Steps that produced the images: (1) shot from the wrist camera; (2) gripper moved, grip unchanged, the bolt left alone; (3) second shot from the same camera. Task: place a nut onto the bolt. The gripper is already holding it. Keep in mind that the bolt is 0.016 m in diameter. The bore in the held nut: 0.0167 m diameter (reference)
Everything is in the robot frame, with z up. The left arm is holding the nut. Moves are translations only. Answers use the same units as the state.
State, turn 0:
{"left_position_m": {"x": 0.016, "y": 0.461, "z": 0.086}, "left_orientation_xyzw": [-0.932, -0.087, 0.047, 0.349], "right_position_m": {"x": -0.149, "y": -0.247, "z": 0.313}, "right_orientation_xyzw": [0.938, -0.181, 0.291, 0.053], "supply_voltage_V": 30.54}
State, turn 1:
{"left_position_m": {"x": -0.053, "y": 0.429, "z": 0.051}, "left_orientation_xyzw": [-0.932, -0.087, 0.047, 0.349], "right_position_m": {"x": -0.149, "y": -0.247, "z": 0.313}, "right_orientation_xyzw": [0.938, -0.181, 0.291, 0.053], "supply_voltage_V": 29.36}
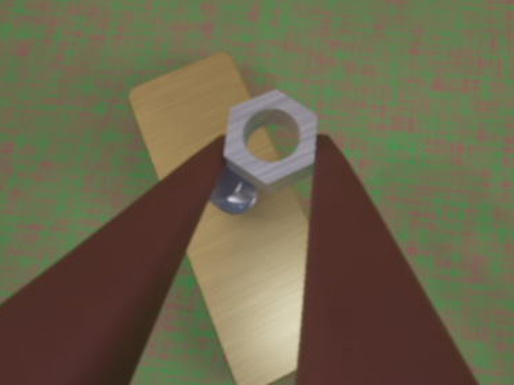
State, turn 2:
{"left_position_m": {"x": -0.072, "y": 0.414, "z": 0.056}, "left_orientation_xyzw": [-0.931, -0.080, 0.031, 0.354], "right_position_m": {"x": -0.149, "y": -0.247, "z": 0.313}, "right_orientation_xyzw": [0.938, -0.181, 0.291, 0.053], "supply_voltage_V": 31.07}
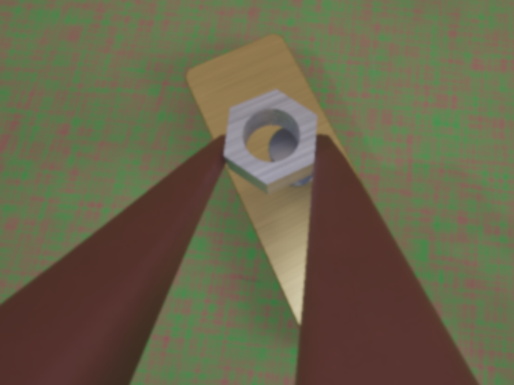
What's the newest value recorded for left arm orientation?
[-0.931, -0.080, 0.031, 0.354]
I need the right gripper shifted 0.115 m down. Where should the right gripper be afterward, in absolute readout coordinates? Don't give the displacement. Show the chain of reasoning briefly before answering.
Now at {"x": -0.149, "y": -0.247, "z": 0.313}
Move by {"x": 0.000, "y": 0.000, "z": -0.115}
x: -0.149 + 0.000 = -0.149
y: -0.247 + 0.000 = -0.247
z: 0.313 - 0.115 = 0.198
=> {"x": -0.149, "y": -0.247, "z": 0.198}
